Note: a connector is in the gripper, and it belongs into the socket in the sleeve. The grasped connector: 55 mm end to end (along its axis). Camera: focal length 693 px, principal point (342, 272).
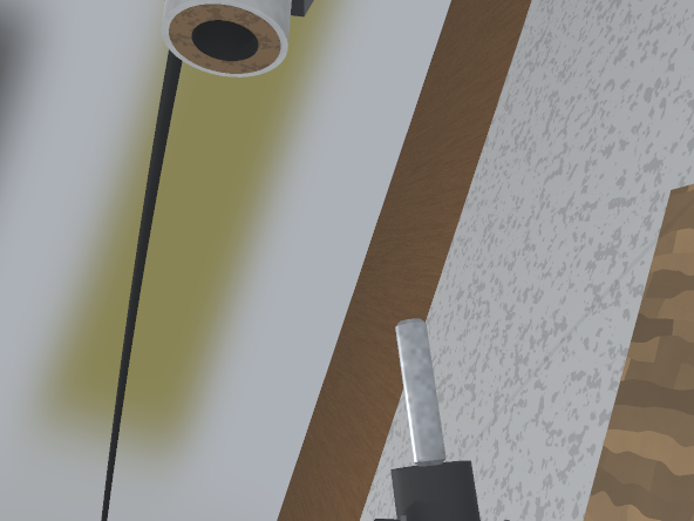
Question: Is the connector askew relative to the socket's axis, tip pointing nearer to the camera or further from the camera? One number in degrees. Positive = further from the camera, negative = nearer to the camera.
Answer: -4

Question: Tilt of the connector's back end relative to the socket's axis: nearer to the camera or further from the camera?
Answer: Further

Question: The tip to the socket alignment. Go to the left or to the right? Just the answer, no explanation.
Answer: Left

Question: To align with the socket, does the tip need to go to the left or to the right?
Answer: Left

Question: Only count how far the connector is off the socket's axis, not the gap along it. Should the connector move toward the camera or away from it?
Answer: toward

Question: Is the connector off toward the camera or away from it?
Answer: away

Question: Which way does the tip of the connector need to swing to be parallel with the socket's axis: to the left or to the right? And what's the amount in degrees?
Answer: Right, 9°

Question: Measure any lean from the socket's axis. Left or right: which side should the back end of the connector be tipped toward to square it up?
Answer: Left

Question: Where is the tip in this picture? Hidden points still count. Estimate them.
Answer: (410, 320)

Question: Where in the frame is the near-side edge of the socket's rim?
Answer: (220, 19)

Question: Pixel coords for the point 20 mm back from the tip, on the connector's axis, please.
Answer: (433, 482)

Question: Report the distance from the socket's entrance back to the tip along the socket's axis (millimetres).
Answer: 8.7 mm

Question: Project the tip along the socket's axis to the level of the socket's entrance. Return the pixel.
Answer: (410, 257)

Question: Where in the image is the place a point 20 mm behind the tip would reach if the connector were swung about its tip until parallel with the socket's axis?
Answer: (407, 483)

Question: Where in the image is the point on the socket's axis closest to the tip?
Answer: (213, 150)
